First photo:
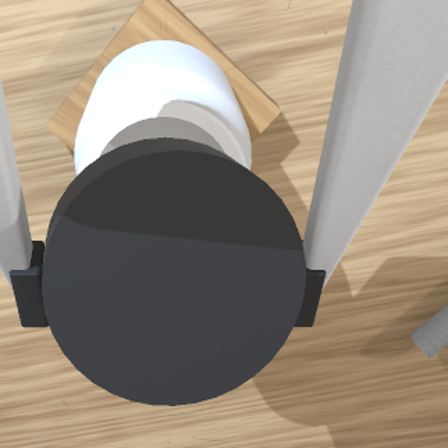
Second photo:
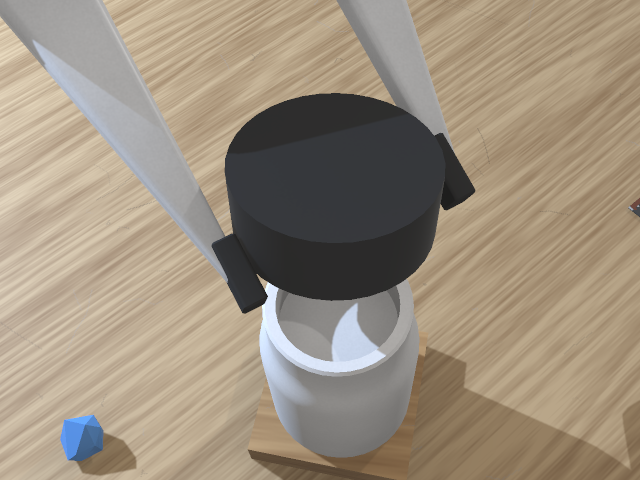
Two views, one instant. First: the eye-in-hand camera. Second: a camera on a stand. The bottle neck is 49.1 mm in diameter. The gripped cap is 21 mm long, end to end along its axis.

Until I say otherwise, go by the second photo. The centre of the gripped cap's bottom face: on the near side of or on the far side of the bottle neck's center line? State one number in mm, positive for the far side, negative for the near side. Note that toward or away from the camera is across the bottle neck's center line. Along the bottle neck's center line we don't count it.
0
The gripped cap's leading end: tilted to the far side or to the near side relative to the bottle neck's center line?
Near side
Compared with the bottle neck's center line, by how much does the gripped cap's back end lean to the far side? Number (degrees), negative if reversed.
11
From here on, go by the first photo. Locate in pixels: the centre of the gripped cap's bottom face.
(163, 258)
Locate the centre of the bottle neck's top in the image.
(163, 188)
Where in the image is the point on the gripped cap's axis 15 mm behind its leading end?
(172, 277)
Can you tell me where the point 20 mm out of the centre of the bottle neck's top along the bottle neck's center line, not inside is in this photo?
(163, 212)
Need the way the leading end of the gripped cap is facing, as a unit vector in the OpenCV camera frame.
[-0.12, -0.37, 0.92]
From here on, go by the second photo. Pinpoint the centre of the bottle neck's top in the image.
(337, 303)
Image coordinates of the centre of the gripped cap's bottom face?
(334, 220)
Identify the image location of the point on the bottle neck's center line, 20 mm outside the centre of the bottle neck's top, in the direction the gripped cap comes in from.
(336, 273)
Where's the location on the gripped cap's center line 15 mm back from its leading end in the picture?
(334, 179)
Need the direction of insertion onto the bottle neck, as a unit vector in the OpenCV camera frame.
[0.04, 0.52, 0.86]
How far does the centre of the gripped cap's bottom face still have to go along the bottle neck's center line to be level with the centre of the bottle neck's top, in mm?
49 mm
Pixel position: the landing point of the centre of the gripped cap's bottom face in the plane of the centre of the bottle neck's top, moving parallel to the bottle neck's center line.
(337, 302)
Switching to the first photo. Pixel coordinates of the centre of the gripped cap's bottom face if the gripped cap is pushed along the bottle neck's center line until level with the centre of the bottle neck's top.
(163, 187)
